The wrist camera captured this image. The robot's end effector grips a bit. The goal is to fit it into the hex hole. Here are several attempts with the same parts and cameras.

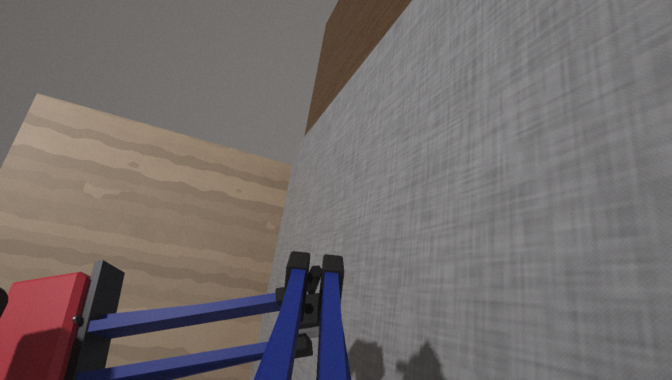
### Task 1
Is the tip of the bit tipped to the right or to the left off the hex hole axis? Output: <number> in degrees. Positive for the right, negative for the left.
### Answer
-2.4
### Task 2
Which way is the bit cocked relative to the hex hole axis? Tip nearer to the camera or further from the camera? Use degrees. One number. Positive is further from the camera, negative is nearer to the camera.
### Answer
6.2
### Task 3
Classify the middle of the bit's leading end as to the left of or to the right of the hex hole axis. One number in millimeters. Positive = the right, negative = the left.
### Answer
0
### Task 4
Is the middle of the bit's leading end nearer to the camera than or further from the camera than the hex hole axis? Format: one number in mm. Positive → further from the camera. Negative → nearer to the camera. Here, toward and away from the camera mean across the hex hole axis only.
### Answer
2
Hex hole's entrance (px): x=308, y=308
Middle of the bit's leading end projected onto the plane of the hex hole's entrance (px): x=309, y=304

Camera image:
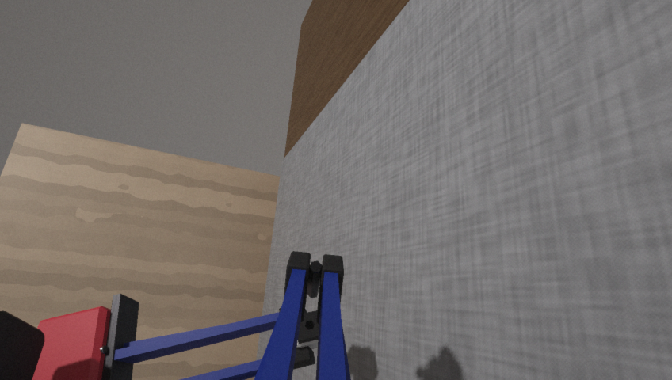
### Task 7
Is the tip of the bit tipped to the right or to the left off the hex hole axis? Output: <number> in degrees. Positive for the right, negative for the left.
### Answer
-0.1
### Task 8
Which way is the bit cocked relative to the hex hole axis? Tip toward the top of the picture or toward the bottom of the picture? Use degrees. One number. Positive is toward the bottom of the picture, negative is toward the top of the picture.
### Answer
0.1
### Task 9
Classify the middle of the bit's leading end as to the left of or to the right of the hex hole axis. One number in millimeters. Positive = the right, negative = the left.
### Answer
0
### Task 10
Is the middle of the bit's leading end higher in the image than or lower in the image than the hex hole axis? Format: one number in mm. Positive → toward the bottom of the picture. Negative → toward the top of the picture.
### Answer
0
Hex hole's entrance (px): x=309, y=324
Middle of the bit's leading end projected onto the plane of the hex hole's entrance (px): x=309, y=324

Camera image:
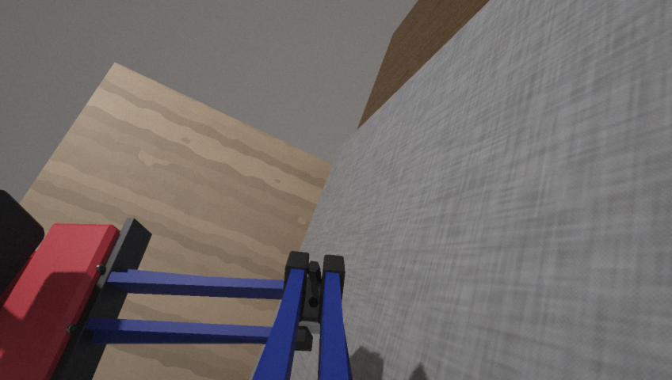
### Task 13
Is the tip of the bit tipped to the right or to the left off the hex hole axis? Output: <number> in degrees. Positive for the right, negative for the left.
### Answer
5.5
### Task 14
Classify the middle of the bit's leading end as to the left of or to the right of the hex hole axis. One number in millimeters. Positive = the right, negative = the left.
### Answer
1
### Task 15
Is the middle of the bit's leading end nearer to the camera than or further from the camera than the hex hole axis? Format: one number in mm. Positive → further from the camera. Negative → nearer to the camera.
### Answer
-1
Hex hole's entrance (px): x=313, y=302
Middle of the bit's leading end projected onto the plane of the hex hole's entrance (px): x=315, y=305

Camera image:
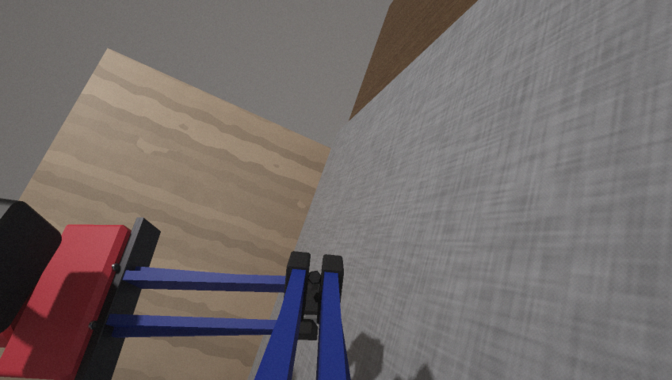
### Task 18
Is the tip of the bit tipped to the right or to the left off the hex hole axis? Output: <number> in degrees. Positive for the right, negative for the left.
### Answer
0.5
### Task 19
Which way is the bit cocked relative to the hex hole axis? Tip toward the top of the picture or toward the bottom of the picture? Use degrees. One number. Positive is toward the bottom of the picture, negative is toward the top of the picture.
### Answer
-10.0
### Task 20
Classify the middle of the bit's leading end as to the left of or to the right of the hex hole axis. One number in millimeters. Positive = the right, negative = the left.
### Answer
-4
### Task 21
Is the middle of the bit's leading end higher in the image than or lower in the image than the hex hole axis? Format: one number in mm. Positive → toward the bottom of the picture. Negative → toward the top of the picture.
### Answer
2
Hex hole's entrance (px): x=318, y=297
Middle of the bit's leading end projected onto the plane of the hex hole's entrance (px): x=311, y=300

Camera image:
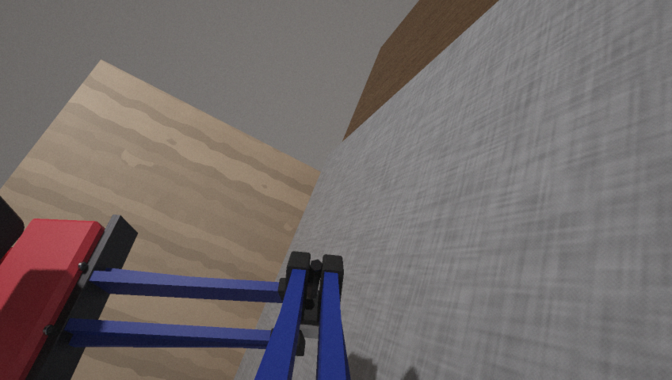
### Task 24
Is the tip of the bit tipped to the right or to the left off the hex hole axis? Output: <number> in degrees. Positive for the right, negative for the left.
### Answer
2.0
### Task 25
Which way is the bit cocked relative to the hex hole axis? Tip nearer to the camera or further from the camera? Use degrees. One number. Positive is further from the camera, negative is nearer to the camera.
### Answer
-0.5
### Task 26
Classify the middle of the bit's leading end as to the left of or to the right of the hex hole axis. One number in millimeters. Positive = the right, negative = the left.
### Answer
0
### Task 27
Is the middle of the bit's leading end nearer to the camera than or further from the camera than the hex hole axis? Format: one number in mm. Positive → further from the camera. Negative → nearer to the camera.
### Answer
0
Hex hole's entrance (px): x=309, y=304
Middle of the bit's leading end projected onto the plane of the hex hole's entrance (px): x=309, y=304
